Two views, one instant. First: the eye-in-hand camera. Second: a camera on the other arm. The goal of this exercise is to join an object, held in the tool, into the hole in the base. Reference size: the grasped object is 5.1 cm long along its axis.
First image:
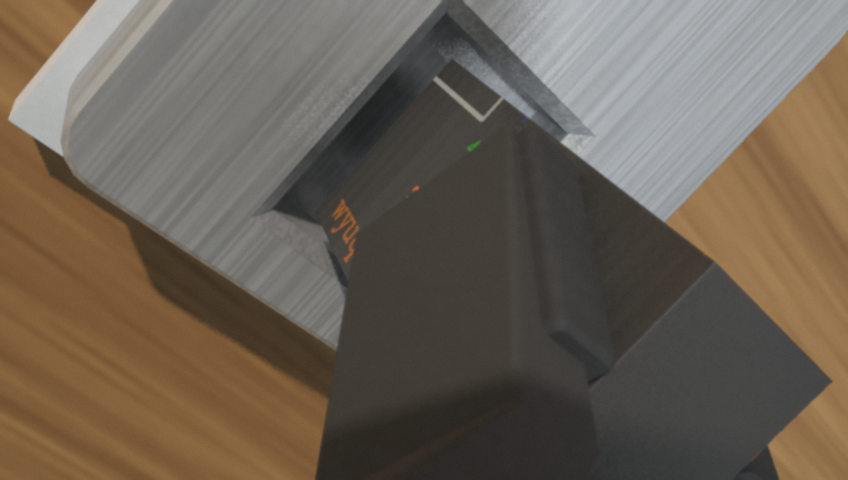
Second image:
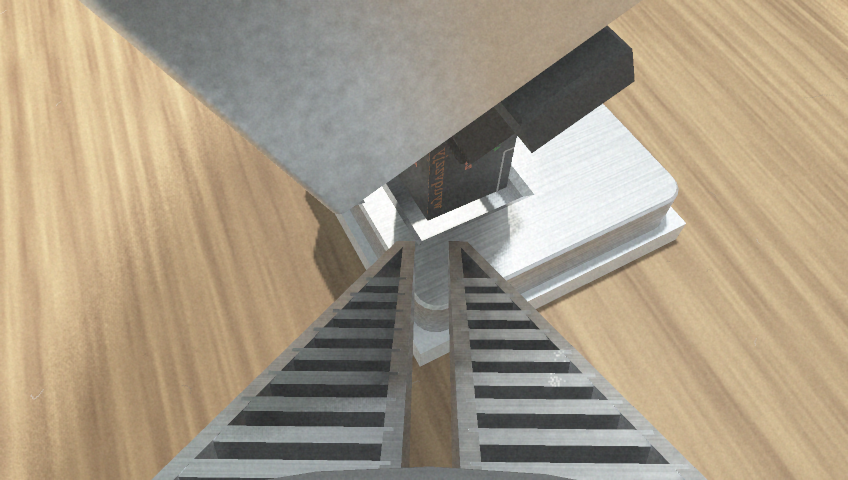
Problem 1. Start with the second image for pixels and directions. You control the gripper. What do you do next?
It's lined up and straight, so slide it straight in.

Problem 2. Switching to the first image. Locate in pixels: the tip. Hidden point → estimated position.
(430, 176)

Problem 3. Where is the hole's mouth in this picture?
(430, 176)

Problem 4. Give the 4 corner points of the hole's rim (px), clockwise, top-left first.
(451, 15), (575, 139), (411, 315), (274, 215)

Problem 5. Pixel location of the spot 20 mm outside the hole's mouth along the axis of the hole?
(490, 249)

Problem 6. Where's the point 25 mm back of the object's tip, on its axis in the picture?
(509, 272)

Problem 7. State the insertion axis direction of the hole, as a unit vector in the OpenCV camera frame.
[-0.29, -0.42, 0.86]

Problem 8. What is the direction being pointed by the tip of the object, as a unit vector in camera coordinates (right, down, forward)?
[-0.29, -0.42, 0.86]

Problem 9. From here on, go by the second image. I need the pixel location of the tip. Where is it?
(452, 182)

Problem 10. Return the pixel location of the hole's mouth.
(452, 182)

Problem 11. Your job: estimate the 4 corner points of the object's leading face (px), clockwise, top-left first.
(398, 176), (474, 145), (506, 187), (427, 221)

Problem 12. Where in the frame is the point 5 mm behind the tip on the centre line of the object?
(453, 169)

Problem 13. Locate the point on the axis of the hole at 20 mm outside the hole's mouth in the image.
(457, 128)

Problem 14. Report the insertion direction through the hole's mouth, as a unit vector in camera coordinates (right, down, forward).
[-0.01, 0.55, 0.84]

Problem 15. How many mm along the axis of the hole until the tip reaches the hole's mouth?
0.2 mm

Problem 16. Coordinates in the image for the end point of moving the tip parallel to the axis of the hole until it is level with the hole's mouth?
(452, 182)

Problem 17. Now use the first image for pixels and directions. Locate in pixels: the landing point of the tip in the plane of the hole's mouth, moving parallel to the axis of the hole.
(429, 176)

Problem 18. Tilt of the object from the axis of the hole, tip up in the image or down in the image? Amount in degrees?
0°

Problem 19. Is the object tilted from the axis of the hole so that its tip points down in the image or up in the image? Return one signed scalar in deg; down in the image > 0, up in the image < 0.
0
